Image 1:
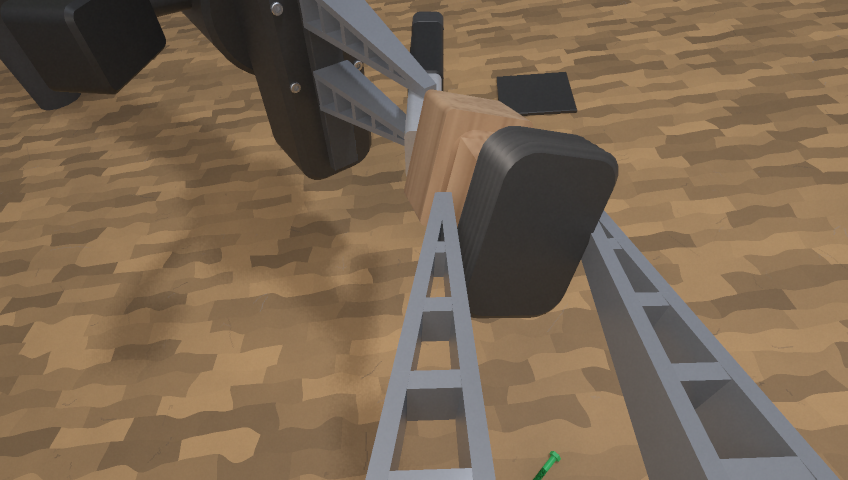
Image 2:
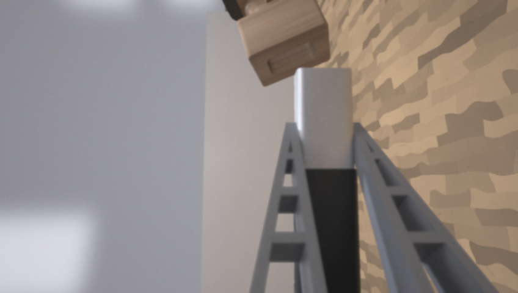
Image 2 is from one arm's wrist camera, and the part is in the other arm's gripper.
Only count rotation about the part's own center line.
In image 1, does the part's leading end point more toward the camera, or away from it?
Away
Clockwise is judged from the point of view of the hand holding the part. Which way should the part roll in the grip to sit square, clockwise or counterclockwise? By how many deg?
Counterclockwise, 12 degrees
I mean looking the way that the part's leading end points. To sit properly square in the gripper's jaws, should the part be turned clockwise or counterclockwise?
Counterclockwise
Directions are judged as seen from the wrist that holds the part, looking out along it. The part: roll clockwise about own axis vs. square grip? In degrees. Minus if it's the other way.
12
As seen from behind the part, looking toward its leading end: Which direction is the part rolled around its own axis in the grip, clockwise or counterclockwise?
Clockwise
